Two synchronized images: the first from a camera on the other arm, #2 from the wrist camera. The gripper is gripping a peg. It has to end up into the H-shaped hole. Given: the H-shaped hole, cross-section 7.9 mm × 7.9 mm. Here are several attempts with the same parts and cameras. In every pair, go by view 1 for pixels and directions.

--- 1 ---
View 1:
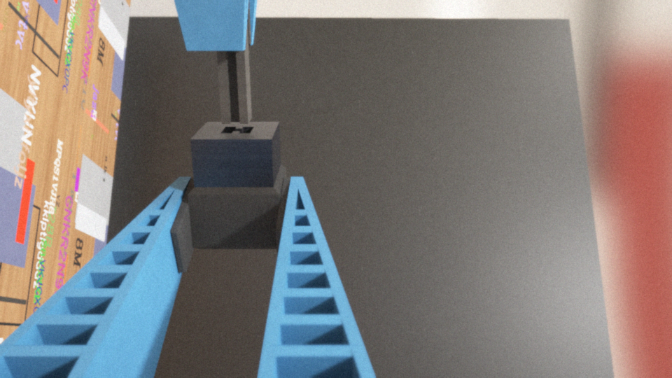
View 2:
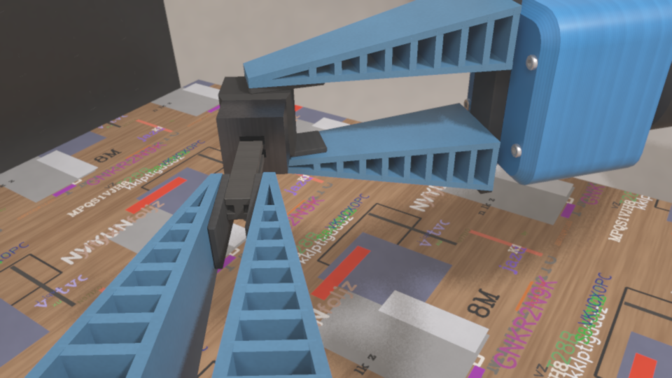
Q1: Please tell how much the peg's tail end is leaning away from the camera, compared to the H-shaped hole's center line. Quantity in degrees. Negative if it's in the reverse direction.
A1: 0
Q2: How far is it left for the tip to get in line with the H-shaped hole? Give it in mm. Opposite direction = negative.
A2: 0.0
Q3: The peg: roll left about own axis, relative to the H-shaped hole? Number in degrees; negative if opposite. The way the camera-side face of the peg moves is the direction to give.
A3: 0
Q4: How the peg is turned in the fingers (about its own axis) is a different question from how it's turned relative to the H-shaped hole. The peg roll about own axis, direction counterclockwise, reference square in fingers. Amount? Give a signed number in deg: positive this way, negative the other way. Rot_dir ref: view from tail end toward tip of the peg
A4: 0
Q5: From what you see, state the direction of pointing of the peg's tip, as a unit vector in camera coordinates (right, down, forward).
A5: [0.00, 0.94, 0.33]
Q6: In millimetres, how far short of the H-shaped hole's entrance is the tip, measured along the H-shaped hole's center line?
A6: 2.4 mm

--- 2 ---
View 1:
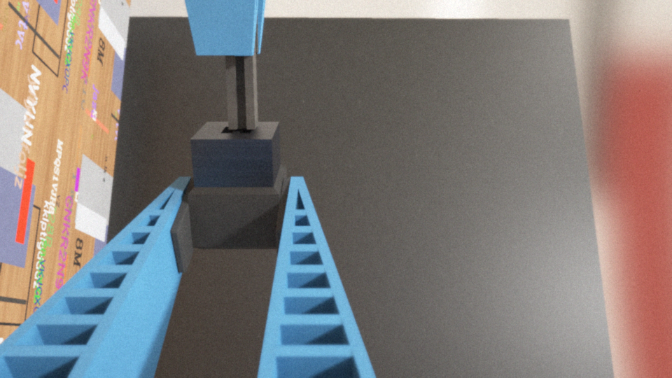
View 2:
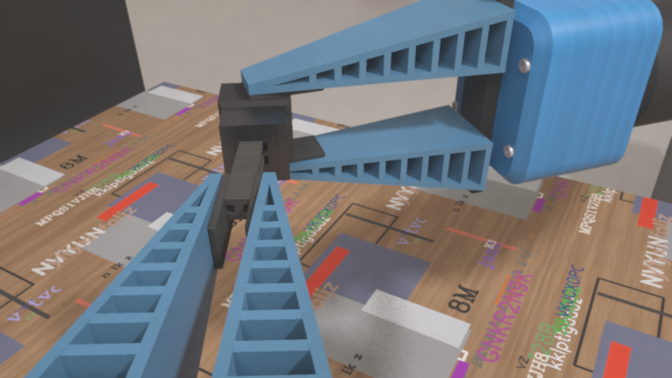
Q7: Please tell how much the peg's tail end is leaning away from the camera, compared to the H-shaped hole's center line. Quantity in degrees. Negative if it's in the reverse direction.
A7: 4
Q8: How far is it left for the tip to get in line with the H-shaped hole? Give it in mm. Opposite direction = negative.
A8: 1.7
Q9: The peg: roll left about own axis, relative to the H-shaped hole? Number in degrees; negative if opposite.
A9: -1
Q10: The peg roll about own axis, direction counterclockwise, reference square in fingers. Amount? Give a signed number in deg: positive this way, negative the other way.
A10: 0
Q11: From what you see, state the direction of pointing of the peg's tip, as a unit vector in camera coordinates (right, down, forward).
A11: [0.00, 0.97, 0.26]
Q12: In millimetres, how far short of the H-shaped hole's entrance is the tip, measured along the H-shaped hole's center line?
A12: 0.4 mm
